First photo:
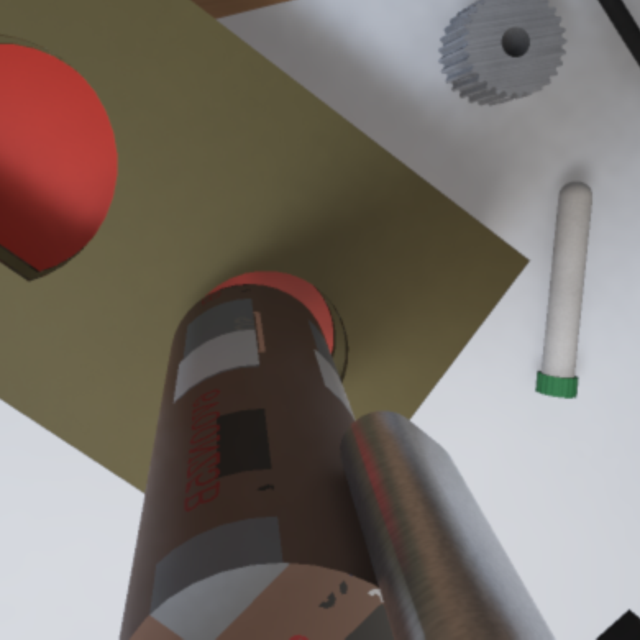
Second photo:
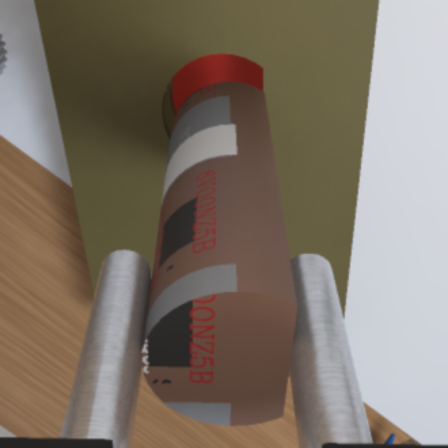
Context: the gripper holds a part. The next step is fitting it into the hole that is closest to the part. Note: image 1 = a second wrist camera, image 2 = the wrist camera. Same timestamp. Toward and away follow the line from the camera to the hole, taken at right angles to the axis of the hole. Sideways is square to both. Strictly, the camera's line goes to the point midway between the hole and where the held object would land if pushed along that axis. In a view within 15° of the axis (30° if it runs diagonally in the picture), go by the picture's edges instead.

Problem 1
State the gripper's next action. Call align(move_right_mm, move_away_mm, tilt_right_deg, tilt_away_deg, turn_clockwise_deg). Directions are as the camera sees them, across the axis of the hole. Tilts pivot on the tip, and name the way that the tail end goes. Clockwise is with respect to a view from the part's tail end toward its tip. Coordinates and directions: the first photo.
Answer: align(4.1, 2.7, 7, -4, -4)
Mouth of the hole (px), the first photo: (264, 355)
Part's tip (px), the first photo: (248, 359)
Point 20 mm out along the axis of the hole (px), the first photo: (276, 377)
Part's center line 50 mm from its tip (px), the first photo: (257, 460)
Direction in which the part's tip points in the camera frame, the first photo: [0.00, -0.24, 0.97]
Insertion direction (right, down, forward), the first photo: [-0.08, -0.12, 0.99]
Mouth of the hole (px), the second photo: (224, 117)
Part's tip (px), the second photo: (228, 137)
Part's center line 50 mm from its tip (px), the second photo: (231, 216)
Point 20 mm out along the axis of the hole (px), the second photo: (215, 143)
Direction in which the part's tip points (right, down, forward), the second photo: [0.01, -0.61, 0.79]
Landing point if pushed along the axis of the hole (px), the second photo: (231, 129)
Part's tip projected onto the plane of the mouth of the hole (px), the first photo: (246, 352)
